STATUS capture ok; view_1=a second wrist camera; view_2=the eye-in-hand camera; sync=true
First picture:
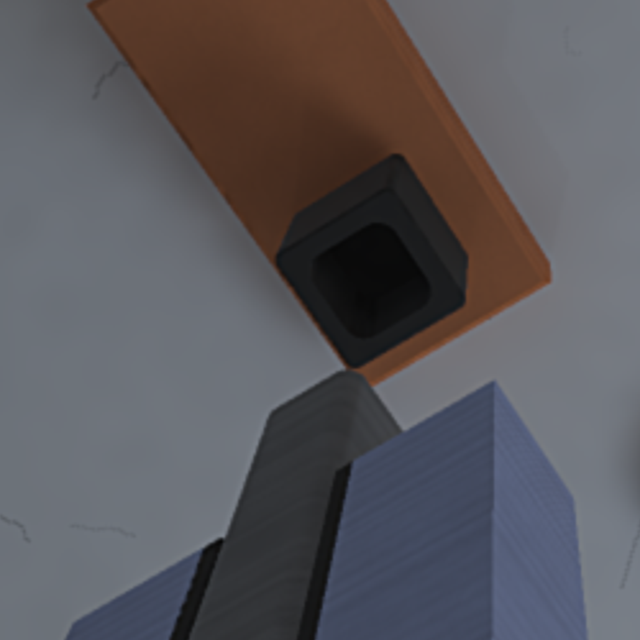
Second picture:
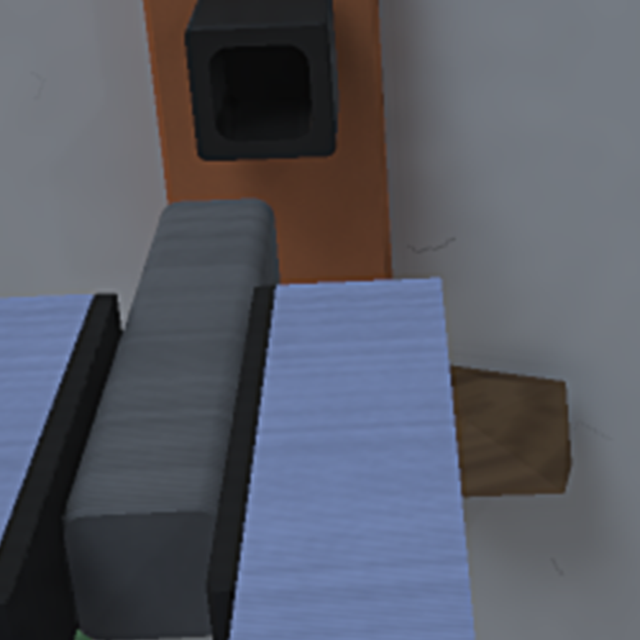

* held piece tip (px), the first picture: (339, 433)
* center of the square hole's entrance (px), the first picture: (370, 281)
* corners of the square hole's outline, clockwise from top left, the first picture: (300, 265), (384, 214), (440, 297), (357, 346)
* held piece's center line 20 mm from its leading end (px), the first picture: (314, 538)
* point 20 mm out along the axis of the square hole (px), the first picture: (355, 342)
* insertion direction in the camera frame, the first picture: [-0.06, -0.45, 0.89]
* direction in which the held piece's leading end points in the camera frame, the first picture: [-0.06, -0.45, 0.89]
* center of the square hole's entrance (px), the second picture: (261, 93)
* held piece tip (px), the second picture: (221, 250)
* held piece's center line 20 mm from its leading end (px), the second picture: (197, 359)
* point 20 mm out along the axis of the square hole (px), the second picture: (248, 156)
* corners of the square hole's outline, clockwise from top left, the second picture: (206, 47), (307, 43), (314, 138), (216, 142)
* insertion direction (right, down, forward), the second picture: [-0.06, -0.45, 0.89]
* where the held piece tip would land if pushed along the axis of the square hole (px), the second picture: (256, 92)
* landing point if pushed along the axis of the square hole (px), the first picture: (376, 280)

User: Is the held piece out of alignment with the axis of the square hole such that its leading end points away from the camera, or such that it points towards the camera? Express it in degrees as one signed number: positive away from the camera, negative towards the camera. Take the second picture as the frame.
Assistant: 0

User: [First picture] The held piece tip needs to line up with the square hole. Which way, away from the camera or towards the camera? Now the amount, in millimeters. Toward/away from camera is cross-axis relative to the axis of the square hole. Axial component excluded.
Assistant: 0 mm

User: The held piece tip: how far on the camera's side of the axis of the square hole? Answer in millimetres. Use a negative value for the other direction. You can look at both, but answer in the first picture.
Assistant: 0
